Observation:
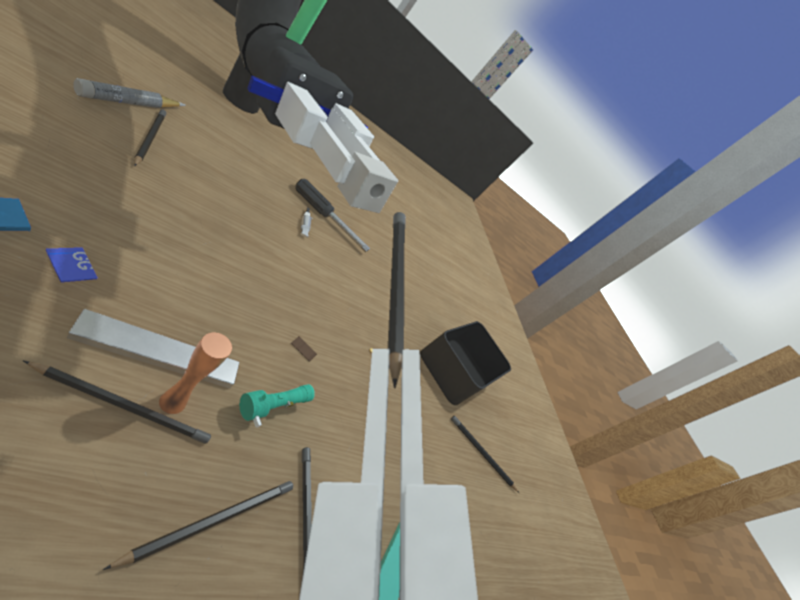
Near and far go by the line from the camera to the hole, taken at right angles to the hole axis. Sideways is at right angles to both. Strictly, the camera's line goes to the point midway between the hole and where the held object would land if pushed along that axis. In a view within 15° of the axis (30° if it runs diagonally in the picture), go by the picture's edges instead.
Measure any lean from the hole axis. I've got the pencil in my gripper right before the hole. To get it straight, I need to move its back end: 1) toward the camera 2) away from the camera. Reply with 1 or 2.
2
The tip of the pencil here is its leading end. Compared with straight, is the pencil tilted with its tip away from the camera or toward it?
It's tilted with its tip away from the camera.
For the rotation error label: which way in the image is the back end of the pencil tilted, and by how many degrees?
Left, 18°
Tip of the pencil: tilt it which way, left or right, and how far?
18° to the left
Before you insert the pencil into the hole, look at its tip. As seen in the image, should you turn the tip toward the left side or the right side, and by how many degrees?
The left side, 18 degrees
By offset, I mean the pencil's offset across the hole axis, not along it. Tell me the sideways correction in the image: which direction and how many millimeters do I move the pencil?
Left, 1 mm
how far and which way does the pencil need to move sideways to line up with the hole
1 mm left
